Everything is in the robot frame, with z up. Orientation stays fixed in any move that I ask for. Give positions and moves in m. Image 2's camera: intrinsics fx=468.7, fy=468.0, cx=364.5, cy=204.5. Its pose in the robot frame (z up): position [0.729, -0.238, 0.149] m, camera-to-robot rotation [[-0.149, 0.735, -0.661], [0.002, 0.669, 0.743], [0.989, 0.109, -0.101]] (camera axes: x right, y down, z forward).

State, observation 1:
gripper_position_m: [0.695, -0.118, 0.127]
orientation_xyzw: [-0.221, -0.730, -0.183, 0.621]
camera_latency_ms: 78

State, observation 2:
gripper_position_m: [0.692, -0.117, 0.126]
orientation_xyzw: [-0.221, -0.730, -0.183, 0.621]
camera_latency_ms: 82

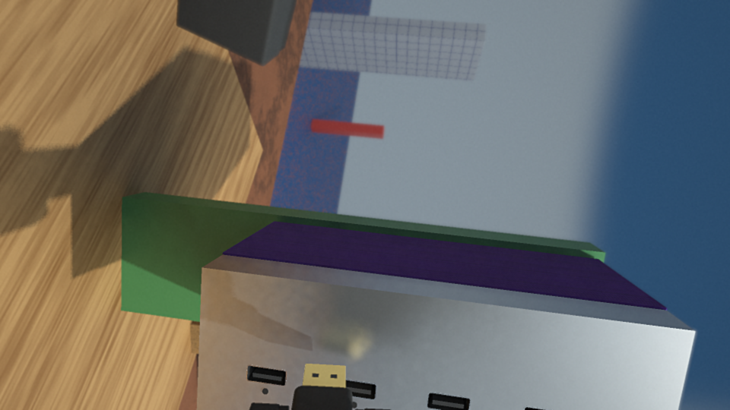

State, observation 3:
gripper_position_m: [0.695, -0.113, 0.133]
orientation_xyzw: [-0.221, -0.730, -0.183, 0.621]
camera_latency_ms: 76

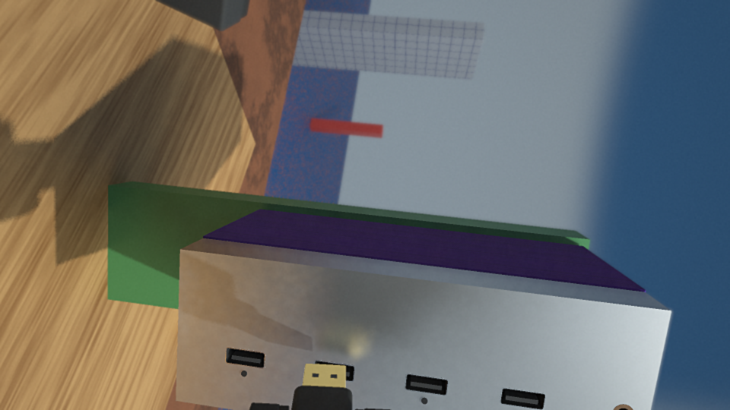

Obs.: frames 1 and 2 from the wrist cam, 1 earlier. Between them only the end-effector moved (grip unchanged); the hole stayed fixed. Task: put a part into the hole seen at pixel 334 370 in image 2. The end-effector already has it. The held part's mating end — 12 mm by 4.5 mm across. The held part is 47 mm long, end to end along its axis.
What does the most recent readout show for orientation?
[-0.221, -0.730, -0.183, 0.621]
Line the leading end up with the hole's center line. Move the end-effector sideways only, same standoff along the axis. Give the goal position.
[0.697, -0.110, 0.135]
